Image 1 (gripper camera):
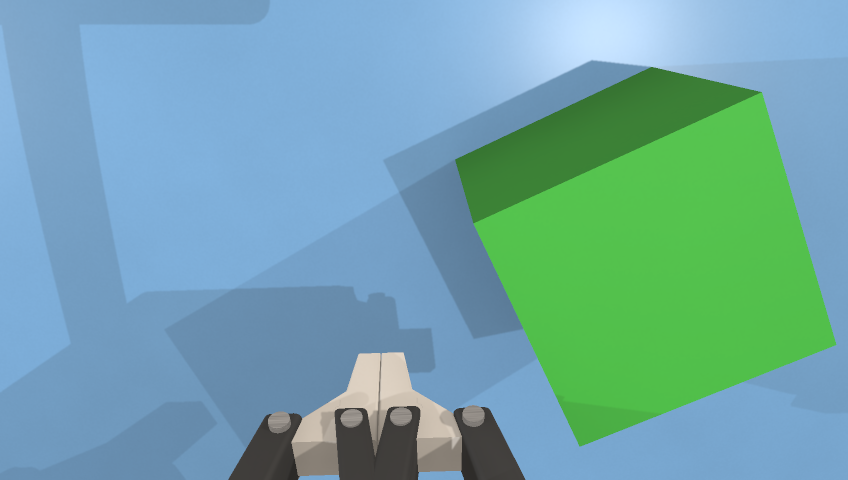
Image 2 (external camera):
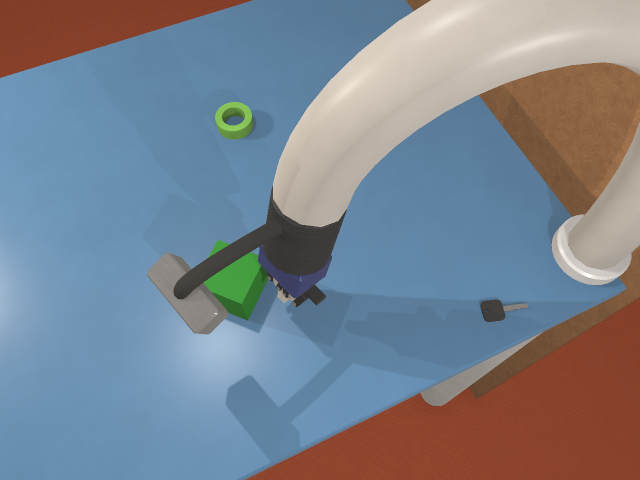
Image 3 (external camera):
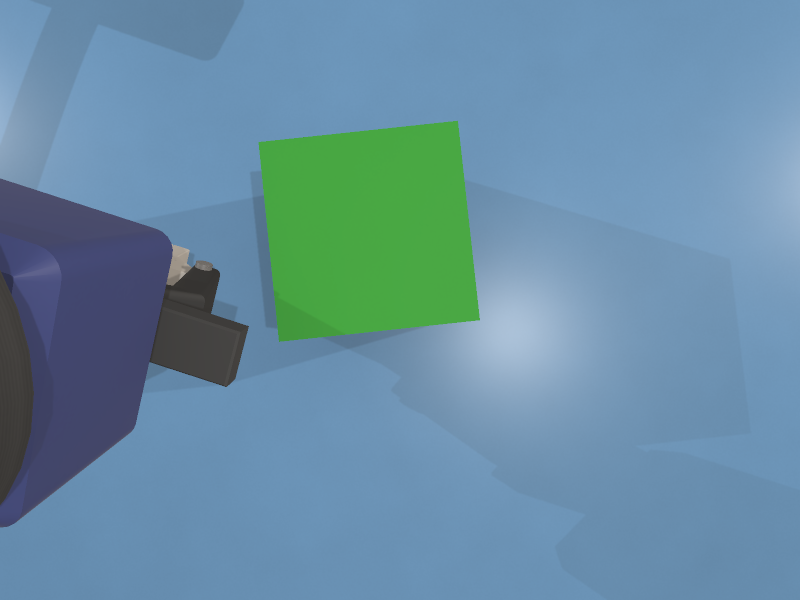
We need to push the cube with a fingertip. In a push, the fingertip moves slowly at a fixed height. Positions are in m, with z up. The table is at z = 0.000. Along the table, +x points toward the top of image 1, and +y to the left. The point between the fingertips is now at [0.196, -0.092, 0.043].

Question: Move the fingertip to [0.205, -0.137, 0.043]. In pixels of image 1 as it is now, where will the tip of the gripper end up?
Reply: [570, 332]

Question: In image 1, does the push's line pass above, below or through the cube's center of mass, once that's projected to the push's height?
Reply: Below it

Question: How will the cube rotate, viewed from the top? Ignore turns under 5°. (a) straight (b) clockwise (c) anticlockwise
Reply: c

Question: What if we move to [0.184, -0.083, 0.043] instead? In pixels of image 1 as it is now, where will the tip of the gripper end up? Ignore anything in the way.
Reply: [347, 410]

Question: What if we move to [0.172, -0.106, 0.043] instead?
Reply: [441, 450]

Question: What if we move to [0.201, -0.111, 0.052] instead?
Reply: [466, 368]
